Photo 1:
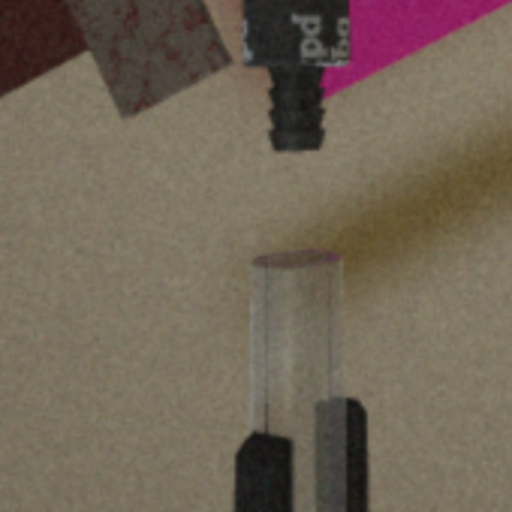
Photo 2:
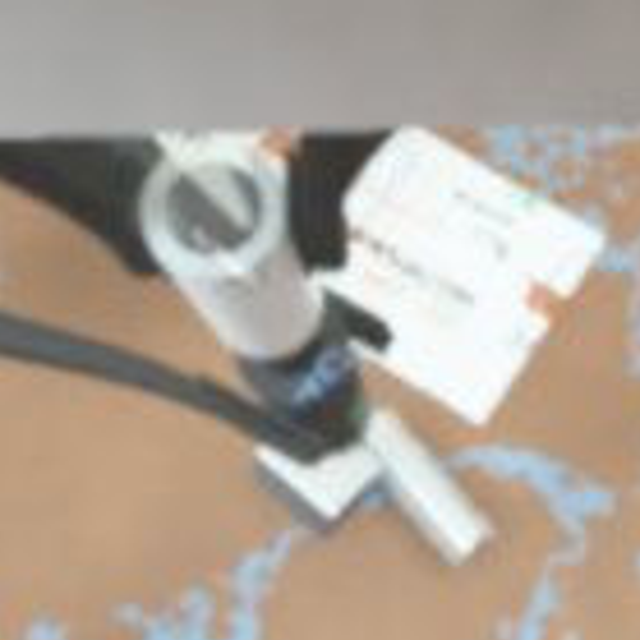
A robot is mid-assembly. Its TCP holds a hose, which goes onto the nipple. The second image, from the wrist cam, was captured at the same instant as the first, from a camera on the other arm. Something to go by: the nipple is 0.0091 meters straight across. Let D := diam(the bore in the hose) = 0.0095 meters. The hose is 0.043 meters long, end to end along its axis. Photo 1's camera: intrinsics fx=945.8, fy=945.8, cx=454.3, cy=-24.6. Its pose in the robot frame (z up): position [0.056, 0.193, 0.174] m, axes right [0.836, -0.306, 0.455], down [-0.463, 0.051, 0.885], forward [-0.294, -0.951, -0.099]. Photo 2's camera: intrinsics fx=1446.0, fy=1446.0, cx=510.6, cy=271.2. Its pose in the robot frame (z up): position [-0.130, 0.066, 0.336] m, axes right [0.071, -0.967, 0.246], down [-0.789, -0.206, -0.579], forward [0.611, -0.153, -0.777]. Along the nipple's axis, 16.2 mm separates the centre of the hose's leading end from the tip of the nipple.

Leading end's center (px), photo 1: (297, 258)
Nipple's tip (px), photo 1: (297, 149)
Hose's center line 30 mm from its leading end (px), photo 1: (298, 466)
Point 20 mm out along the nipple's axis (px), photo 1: (297, 284)
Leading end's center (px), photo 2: (266, 303)
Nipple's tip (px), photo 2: (280, 328)
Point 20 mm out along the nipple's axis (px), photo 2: (263, 296)
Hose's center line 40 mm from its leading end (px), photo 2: (218, 217)
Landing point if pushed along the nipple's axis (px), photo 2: (280, 328)
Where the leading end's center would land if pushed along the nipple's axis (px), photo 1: (296, 149)
